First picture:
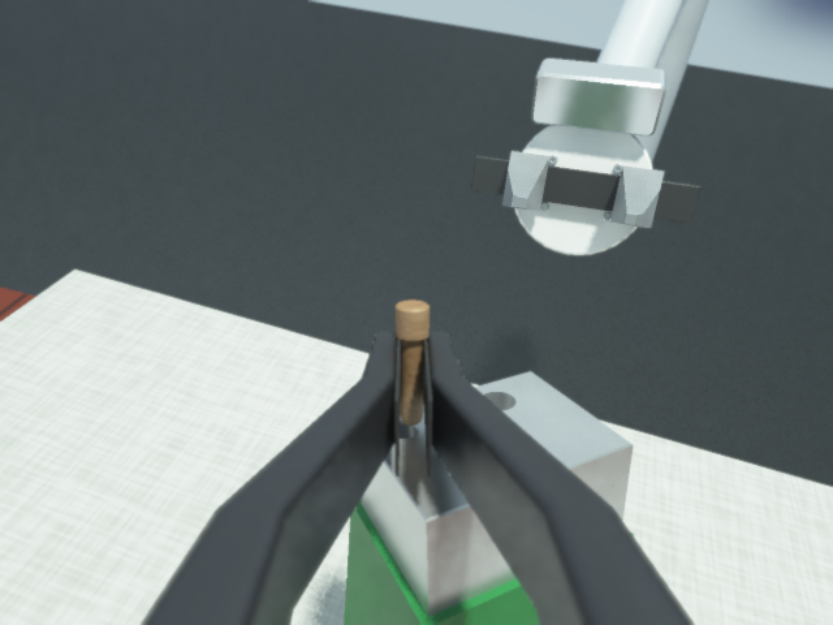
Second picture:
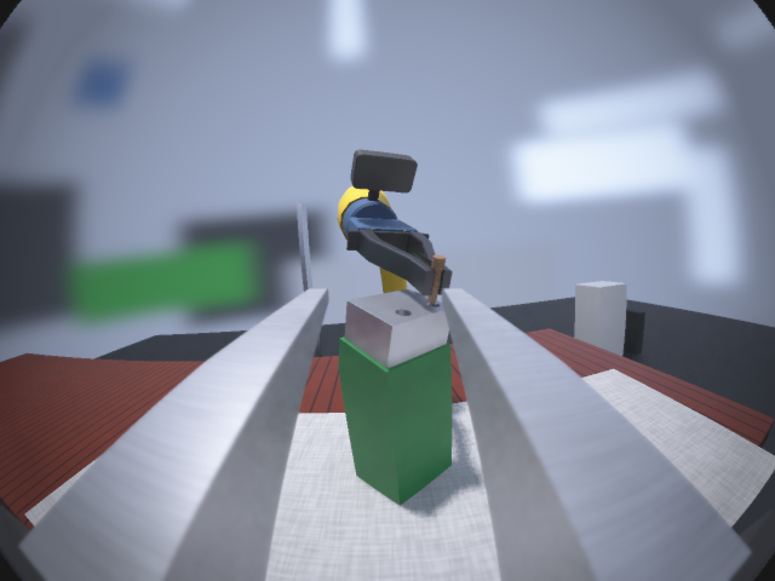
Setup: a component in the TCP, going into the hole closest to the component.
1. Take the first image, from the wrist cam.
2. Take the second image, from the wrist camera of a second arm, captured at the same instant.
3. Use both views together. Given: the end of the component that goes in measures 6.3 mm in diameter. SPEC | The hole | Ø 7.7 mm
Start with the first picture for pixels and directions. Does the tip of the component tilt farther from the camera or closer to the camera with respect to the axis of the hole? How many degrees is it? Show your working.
If it were straight, the component would be seen about 56° from end-on
It's seen about 61° from end-on
Its rear end leans 61 - 56 = 5° farther from the camera, so its tip points closer to the camera
=> closer, 5°

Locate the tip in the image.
[411, 424]

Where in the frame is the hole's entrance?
[403, 429]

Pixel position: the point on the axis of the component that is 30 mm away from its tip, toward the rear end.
[412, 322]

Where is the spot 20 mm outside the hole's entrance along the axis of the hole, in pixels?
[400, 365]

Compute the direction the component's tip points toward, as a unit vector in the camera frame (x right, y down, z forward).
[-0.01, 0.95, 0.32]

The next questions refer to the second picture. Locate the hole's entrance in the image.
[433, 304]

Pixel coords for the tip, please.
[431, 303]

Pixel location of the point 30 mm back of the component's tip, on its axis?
[438, 263]

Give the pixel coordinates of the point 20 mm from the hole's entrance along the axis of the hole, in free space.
[438, 277]

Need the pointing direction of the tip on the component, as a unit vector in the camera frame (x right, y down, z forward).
[-0.10, 0.92, 0.39]

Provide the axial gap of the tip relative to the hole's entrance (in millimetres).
1.1 mm

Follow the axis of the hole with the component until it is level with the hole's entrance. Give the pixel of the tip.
[431, 305]

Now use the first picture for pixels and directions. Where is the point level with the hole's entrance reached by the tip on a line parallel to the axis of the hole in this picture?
[411, 427]
